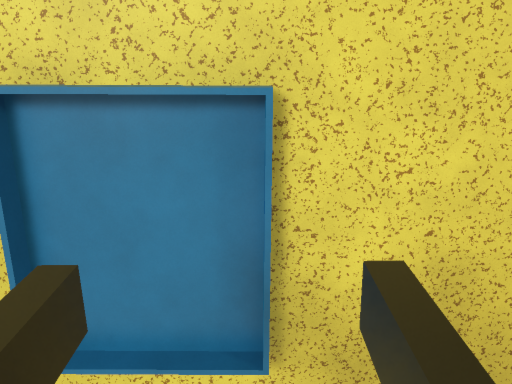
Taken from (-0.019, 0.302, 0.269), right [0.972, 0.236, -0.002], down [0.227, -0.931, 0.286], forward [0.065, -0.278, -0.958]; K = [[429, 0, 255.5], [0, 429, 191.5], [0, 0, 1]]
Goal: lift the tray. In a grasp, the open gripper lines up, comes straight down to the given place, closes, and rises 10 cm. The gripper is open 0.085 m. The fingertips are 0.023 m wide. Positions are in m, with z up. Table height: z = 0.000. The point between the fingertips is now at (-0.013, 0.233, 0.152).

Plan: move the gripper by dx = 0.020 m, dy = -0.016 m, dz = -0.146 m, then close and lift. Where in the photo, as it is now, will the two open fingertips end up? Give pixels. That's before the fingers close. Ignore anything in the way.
(199, 207) and (330, 205)

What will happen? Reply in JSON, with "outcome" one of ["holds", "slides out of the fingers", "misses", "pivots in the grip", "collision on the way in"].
{"outcome": "holds"}
